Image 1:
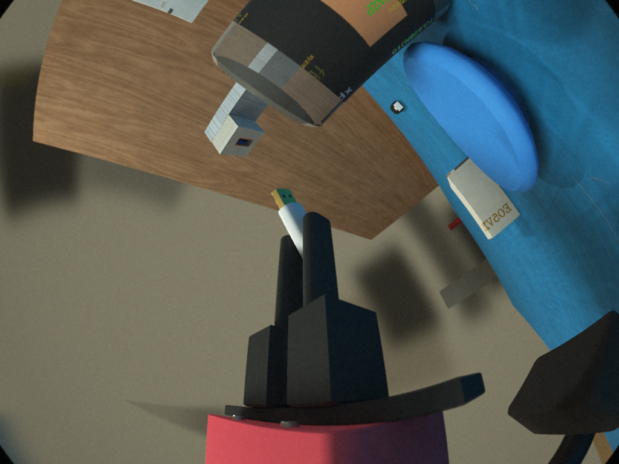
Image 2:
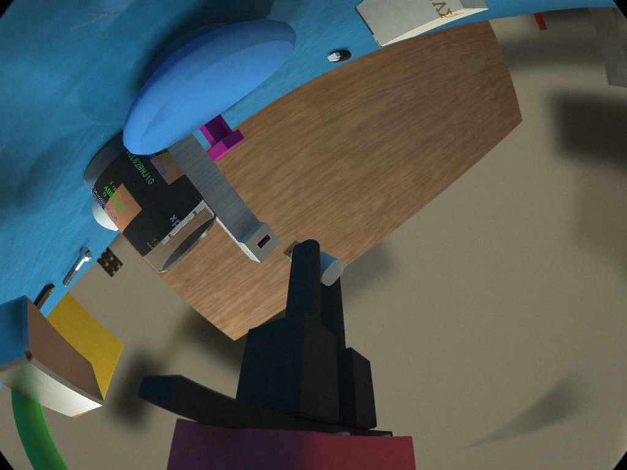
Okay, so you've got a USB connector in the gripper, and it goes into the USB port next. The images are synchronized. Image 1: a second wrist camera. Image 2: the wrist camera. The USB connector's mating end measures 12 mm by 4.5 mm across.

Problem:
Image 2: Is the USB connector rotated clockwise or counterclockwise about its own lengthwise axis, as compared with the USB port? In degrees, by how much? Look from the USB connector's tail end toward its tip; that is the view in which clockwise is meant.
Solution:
4 degrees counterclockwise

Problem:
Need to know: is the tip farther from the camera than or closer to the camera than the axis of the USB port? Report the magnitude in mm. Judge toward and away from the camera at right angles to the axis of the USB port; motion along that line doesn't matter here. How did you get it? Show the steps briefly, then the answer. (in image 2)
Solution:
Image 2: tip at (290, 248), USB port at (263, 241)
Image 1: tip at (280, 190), USB port at (244, 142)
Let g be the gap along the axis, d the offset away from image 2's camera, and s the offset downward in image 2
s ≈ 0.8 mm
In image 2 it looks 18.5 mm out along the axis: 0.43 g + 0.9 d = 18.5
In image 1 it looks 35.3 mm out along the axis: 0.81 g + 0.52 d - 0.27 s = 35.3
Solving: g = 44.2 mm, d = -0.6 mm
Answer: 0.6 mm closer

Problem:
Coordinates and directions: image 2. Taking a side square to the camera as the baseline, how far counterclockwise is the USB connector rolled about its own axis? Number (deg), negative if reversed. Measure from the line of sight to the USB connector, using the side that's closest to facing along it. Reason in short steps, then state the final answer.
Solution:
Across its tip, its midline runs from (284, 255) to (296, 241)
Square to the camera, that would run from (286, 256) to (295, 240)
So it's rolled about 15° clockwise
Answer: -15

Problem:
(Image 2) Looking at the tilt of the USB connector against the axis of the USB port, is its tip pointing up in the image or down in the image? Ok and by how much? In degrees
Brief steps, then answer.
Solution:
Tip at (290, 248)
30 mm back along its center line: (315, 262)
If it were straight, that would be at (318, 254)
The difference has a component of 8.8 px down in the image
At about 1.76 px/mm, that's 8.8 / 1.76 = 5.0 mm
Its tail end leans asin(5.0 / 30) = 10° that way, so its tip points up in the image
Answer: 10 degrees up
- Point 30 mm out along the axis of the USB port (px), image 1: (268, 173)
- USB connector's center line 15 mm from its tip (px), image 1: (291, 211)
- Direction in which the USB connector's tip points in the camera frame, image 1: [-0.47, -0.85, 0.22]
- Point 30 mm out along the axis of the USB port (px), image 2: (281, 245)
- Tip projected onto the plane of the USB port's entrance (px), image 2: (263, 242)
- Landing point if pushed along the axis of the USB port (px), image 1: (243, 142)
